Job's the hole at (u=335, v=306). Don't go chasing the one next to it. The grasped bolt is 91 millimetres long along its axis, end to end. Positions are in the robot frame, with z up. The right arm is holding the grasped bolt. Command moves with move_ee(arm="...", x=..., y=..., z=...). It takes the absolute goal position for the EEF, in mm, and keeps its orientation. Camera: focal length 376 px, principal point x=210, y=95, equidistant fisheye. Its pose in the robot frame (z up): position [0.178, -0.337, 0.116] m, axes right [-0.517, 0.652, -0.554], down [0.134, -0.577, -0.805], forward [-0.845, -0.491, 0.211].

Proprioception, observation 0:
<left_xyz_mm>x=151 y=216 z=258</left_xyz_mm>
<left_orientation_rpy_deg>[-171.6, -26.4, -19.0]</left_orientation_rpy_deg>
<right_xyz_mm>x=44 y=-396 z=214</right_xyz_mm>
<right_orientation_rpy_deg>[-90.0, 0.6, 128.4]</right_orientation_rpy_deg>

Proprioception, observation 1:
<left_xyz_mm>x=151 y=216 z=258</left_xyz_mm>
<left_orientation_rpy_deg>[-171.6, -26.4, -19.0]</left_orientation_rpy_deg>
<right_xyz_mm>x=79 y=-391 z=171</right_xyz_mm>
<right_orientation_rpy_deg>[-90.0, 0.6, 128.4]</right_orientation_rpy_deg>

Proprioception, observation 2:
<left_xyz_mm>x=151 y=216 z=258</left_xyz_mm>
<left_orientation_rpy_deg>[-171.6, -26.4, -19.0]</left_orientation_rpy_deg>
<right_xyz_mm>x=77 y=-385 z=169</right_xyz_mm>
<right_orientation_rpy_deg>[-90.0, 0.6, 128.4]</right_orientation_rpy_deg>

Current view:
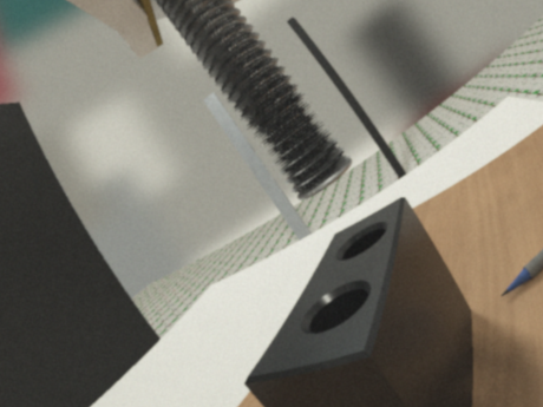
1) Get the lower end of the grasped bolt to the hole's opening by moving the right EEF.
move_ee(arm="right", x=86, y=-401, z=135)
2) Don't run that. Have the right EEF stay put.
move_ee(arm="right", x=77, y=-385, z=169)
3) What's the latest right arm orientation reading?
[-90.0, 0.6, 128.4]
